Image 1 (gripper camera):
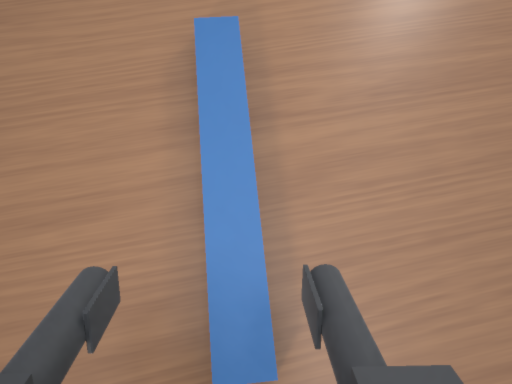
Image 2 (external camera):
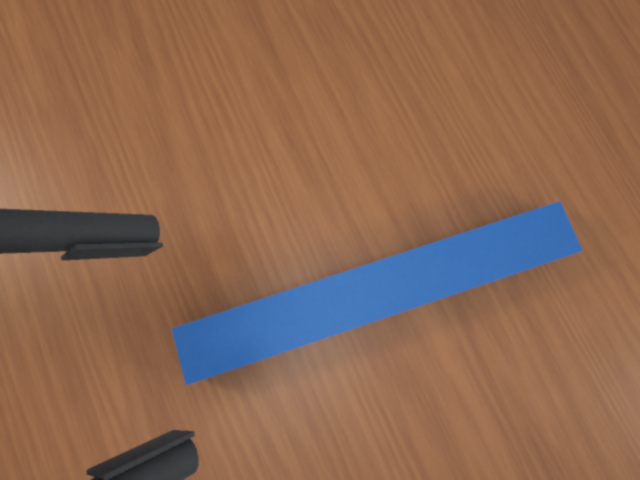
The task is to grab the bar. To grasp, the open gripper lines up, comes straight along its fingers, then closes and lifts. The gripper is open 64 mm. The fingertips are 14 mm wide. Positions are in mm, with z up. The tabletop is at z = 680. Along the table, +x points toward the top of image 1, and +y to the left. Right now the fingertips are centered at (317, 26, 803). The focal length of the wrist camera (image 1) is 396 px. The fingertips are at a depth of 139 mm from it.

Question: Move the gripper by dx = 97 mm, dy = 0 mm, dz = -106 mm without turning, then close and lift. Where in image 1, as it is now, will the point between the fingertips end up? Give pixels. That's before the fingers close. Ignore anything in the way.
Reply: (227, 169)

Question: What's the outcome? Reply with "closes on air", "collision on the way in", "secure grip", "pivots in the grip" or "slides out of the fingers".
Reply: secure grip
